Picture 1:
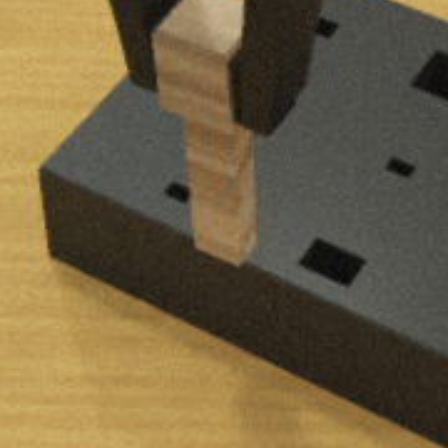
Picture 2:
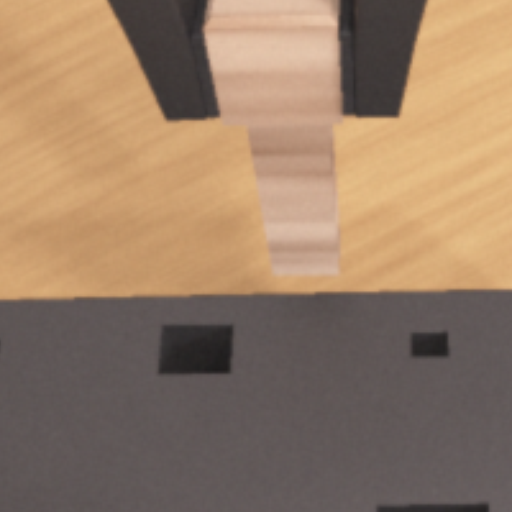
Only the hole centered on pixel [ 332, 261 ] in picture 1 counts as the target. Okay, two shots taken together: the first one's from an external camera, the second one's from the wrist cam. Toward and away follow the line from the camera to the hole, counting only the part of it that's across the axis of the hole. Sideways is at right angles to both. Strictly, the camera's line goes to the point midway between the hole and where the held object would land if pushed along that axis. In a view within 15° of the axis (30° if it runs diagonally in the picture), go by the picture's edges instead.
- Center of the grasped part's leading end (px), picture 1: (225, 245)
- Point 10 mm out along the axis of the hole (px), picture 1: (335, 235)
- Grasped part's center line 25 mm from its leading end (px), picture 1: (221, 176)
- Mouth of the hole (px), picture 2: (195, 348)
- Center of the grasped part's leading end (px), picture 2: (307, 256)
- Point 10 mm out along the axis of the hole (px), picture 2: (184, 327)
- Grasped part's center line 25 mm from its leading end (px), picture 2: (297, 180)
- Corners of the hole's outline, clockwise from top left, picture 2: (162, 324), (232, 323), (229, 372), (157, 373)
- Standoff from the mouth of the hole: 8.0 mm
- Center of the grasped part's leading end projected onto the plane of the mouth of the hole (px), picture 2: (311, 275)
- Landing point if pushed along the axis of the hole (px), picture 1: (225, 266)
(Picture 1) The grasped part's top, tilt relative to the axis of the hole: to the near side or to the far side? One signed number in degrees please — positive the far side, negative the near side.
-2
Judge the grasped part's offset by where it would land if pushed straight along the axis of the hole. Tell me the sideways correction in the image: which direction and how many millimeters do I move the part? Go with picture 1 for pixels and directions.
Right, 27.3 mm
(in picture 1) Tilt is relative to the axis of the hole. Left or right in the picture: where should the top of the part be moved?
Right
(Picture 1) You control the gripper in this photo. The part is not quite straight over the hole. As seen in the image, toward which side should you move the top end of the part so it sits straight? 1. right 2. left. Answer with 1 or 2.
1
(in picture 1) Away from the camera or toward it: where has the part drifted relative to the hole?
Toward it
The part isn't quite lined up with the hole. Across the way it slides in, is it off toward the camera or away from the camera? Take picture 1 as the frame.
toward
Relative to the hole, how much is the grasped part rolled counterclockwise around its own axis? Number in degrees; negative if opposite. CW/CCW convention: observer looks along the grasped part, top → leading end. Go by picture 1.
0
